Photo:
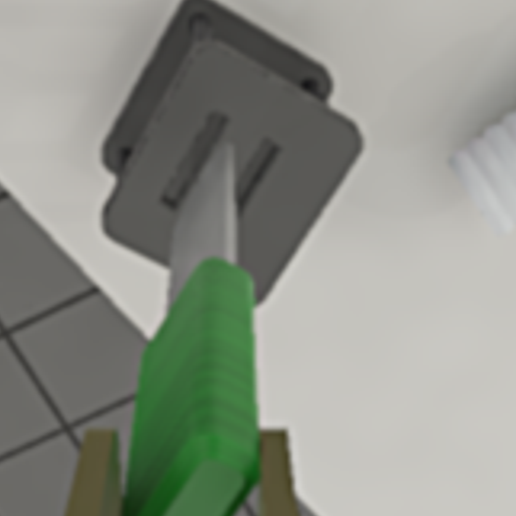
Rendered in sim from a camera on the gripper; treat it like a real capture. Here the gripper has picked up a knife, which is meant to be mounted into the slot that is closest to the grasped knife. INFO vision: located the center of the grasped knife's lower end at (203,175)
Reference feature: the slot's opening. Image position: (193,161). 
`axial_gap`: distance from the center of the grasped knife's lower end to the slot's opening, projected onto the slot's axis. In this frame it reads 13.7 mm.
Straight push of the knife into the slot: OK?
No. Tilt the knife's rear end 4.2° right and 3.0° away from the camera, pivoting on its leading end. Move the knife 2 mm left and 2 mm away from the camera. Then push it straight in.

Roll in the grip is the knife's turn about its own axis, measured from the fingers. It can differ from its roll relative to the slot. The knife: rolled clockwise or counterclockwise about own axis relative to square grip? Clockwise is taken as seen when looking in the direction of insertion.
Clockwise

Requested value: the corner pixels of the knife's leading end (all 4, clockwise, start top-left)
(214,155), (217,157), (193,196), (190,194)

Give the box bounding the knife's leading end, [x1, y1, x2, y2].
[190, 155, 217, 196]

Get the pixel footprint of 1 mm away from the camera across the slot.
4.6

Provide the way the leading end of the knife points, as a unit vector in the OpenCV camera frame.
[0.00, -0.51, 0.86]

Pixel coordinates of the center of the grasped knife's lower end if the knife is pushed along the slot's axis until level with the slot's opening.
(199,153)

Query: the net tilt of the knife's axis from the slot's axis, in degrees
5.2°
